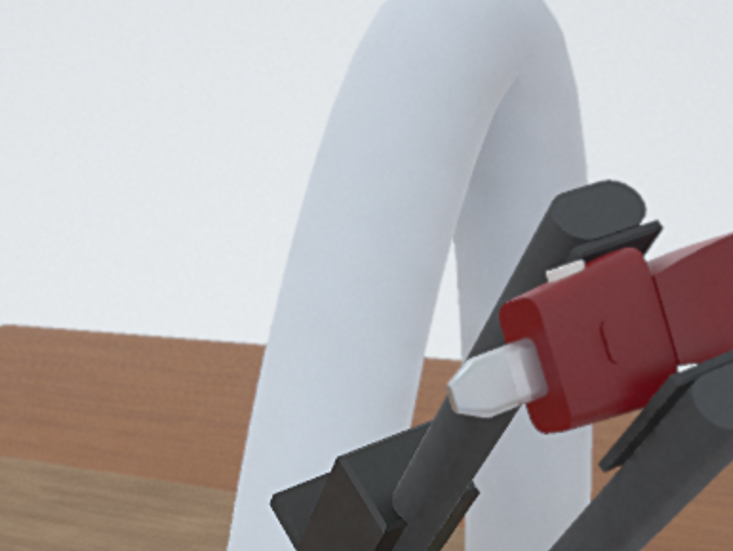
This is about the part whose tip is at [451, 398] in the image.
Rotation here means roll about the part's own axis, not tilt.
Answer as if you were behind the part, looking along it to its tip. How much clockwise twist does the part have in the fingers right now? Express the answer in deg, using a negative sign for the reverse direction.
-29
